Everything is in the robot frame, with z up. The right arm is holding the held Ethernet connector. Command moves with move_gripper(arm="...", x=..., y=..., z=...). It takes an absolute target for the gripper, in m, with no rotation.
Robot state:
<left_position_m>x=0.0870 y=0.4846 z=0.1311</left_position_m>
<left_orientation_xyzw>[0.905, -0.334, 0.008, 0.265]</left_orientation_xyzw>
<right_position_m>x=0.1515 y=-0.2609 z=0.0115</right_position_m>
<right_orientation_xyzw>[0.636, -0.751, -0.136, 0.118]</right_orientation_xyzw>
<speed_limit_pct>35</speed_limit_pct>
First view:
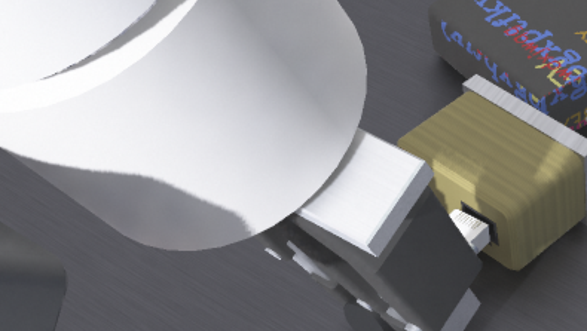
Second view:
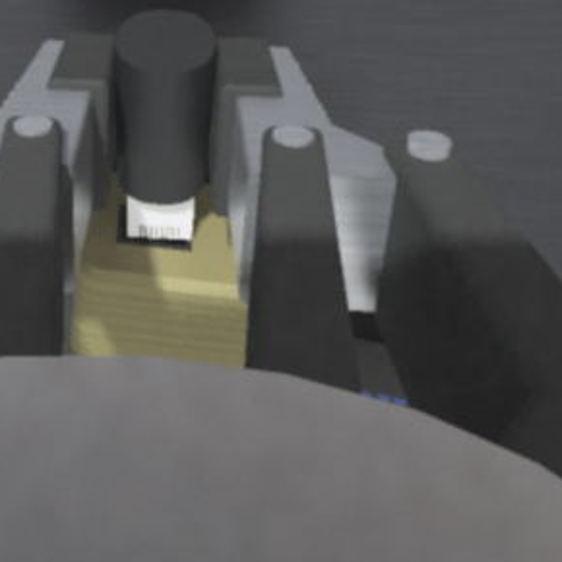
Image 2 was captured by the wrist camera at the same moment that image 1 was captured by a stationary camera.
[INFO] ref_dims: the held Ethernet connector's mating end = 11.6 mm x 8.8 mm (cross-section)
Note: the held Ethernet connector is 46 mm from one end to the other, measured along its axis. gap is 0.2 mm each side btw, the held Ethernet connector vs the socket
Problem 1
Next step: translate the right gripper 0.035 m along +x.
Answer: move_gripper(arm="right", x=0.1865, y=-0.2609, z=0.0115)
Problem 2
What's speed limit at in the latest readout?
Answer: 35%
